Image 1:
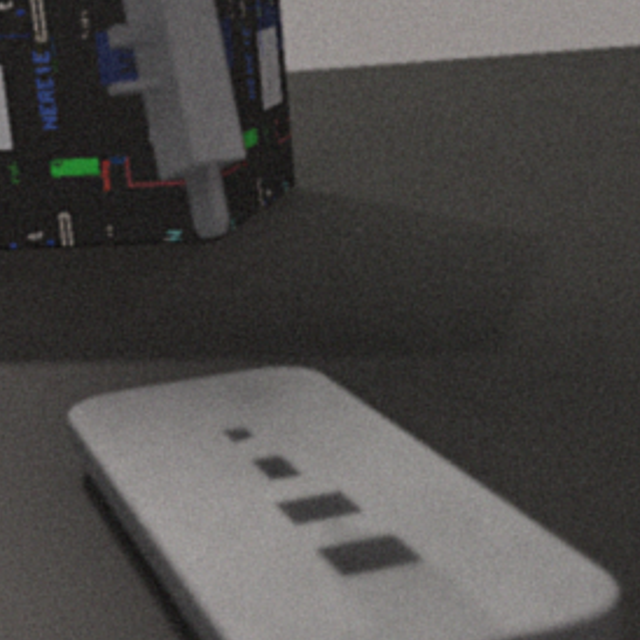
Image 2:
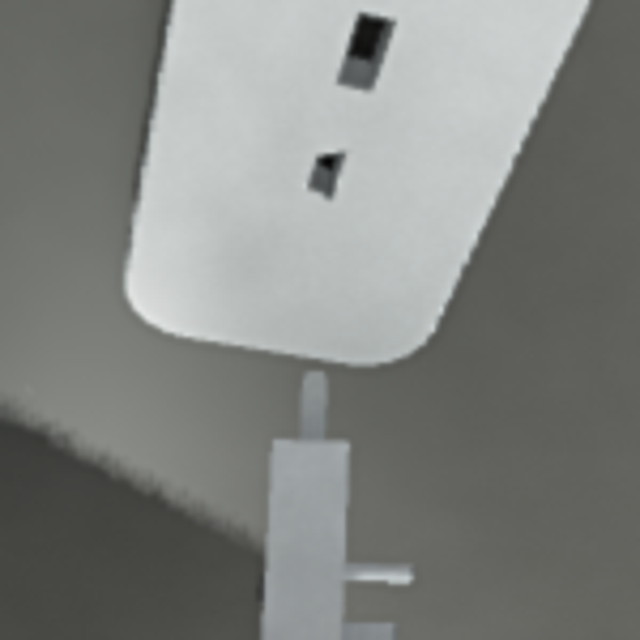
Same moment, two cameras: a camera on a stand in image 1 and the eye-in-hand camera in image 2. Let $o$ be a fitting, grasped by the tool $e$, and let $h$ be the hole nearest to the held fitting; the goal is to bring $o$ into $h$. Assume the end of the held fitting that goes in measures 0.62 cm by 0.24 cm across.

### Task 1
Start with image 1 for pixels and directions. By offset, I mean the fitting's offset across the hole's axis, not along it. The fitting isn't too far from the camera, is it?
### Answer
Yes, it is.

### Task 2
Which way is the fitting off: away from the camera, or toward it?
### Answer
away

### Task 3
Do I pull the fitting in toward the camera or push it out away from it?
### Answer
Pull it in toward the camera, 3 mm.

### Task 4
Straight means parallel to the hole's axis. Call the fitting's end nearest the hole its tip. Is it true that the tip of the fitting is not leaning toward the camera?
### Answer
No

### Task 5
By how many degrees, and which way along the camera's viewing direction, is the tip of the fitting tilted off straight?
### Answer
15° toward the camera

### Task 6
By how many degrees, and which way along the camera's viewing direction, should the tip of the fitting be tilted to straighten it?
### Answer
15° away from the camera

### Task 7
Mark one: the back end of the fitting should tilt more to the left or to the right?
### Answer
right

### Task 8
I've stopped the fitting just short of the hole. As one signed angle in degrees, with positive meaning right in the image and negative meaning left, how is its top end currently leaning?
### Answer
-6°

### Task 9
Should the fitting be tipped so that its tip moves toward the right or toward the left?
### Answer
Its tip should move toward the left.
